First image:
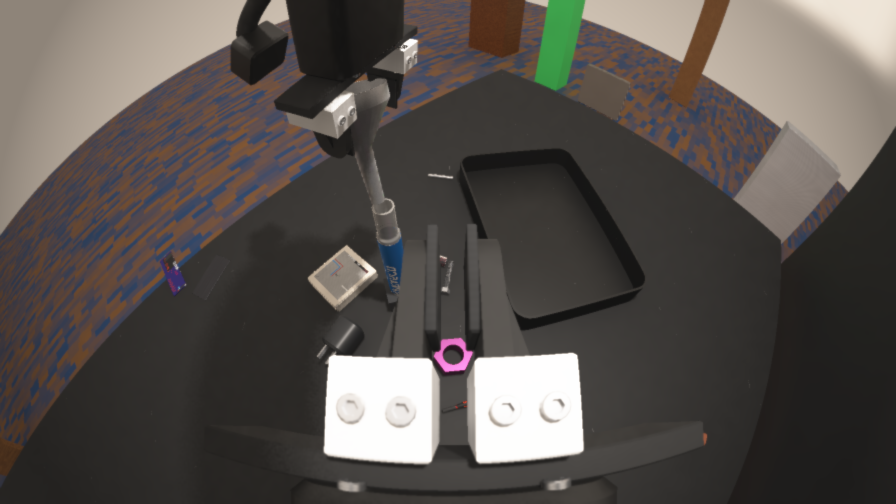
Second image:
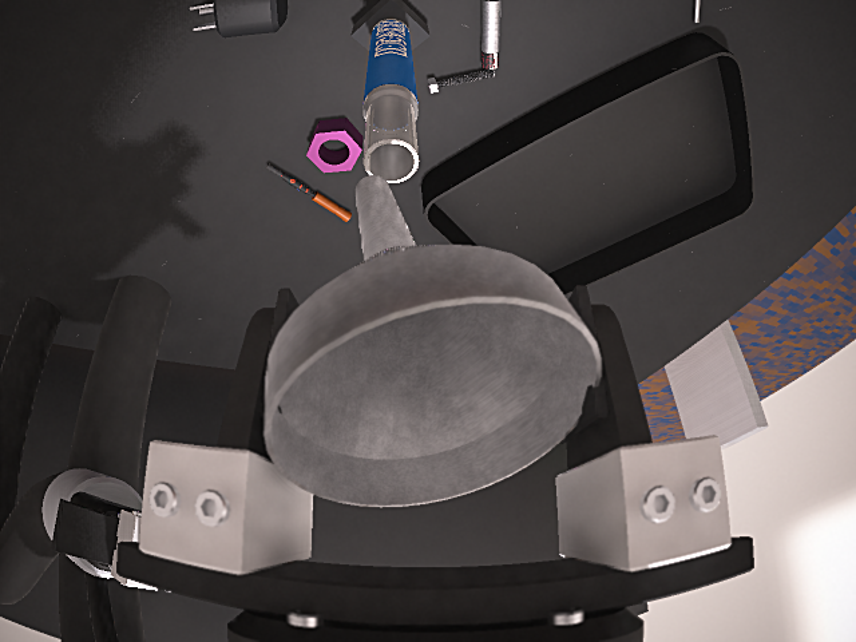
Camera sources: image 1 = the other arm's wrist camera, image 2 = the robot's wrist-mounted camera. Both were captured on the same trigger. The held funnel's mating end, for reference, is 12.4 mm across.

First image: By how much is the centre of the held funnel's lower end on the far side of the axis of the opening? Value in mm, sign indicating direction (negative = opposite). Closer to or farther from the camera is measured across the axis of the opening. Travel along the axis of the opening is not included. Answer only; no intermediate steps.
-5

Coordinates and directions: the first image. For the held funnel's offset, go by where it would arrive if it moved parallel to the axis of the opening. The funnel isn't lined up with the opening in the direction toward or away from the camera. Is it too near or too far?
Too near

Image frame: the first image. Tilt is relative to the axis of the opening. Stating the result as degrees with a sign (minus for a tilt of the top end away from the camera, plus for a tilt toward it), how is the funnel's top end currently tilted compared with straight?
-16°

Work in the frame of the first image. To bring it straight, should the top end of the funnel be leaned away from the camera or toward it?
Lean it 16 degrees toward the camera.

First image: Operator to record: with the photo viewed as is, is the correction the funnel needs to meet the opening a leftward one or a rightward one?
Rightward

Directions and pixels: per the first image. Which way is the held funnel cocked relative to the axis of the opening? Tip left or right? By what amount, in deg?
5 deg right

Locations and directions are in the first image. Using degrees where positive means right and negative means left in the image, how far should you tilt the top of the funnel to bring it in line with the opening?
5°
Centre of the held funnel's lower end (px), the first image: x=378, y=200
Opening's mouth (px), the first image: x=382, y=206
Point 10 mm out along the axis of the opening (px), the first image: x=381, y=196
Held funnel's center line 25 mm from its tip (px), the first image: x=368, y=169
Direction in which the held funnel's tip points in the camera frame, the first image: [0.14, 0.75, 0.65]
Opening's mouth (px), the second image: x=391, y=162
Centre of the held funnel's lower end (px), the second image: x=372, y=191
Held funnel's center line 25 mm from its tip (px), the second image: x=384, y=234
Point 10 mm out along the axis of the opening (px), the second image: x=391, y=183
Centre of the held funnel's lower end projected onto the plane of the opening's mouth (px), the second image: x=373, y=167
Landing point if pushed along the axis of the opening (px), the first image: x=380, y=211

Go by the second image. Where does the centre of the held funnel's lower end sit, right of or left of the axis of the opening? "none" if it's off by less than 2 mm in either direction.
Left

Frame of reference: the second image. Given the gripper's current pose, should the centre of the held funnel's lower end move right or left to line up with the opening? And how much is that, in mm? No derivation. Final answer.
5 mm right
